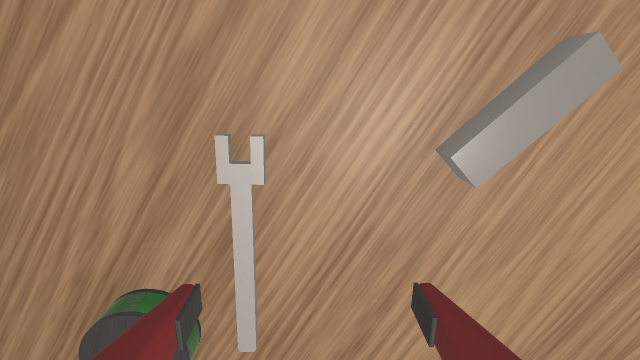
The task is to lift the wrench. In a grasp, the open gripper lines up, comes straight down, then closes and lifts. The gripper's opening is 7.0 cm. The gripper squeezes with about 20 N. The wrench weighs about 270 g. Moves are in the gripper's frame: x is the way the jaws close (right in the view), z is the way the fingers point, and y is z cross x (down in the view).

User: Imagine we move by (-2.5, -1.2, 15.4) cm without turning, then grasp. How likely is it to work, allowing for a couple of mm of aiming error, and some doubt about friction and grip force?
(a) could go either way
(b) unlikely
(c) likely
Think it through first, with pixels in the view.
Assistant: Open fingertips: (230, 158) and (322, 159)
Their height above the table: 0.6 cm
Way in: a finger hits the wrench at (228, 163).
Answer: b

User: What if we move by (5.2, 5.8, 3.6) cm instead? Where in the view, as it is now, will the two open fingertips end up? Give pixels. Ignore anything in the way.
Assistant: (342, 353) and (483, 351)

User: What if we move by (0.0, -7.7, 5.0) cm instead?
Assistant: (223, 58) and (393, 61)

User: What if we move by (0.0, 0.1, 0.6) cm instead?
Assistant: (207, 288) and (406, 287)

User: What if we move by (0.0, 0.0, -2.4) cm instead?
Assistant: (173, 351) and (438, 348)

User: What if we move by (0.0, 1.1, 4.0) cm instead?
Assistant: (230, 264) and (384, 264)
